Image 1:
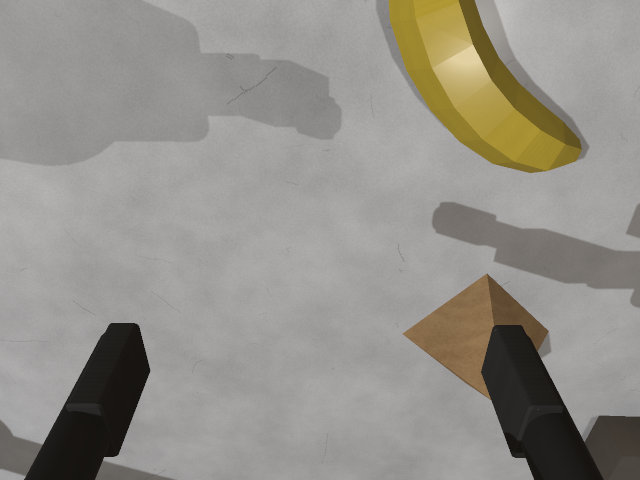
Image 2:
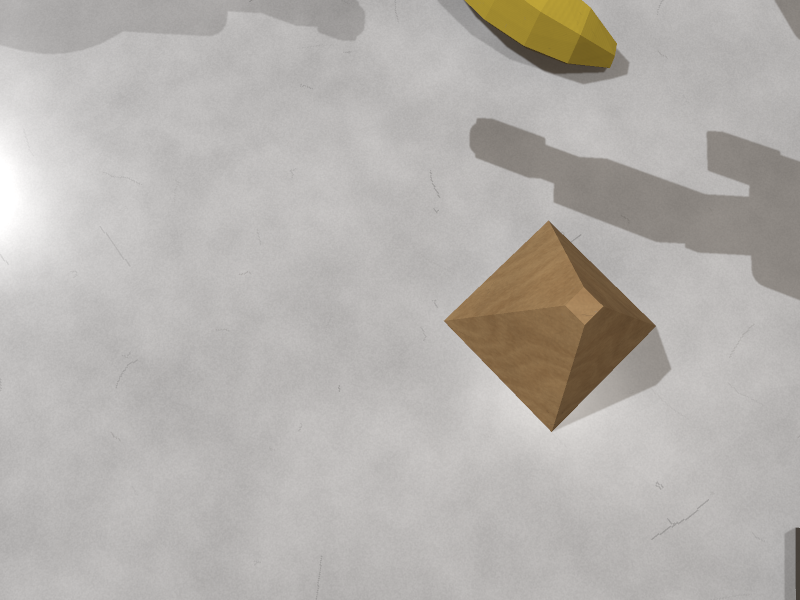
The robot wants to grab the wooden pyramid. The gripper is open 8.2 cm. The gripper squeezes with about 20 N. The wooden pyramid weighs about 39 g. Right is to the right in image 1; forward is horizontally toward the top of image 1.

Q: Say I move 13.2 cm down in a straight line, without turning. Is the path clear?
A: No.
